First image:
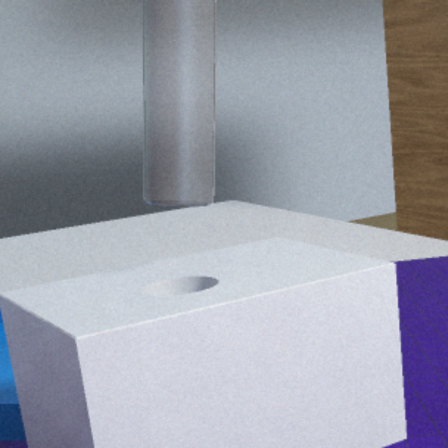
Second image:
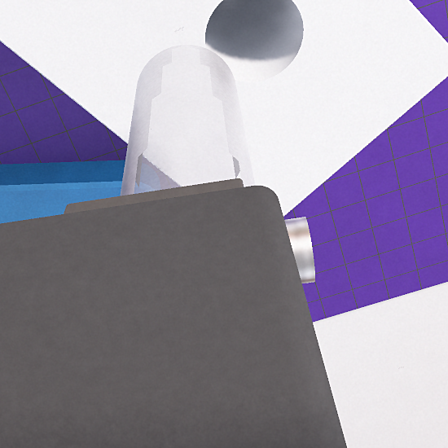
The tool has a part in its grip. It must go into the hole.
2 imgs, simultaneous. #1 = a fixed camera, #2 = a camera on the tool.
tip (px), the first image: [179, 203]
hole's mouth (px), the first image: [180, 285]
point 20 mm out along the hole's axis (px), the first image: [172, 226]
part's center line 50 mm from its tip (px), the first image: [179, 51]
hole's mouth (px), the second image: [254, 35]
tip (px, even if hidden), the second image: [186, 93]
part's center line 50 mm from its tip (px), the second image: [187, 177]
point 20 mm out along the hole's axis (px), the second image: [267, 65]
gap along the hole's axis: 24.2 mm
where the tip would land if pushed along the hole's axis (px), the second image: [178, 54]
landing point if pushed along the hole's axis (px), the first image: [188, 271]
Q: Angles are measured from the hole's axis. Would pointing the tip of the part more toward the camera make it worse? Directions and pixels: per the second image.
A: No
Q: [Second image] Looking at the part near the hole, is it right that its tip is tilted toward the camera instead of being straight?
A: No
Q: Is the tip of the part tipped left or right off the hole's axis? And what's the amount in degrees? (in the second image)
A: right, 2°
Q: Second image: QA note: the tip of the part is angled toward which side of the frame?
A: Right
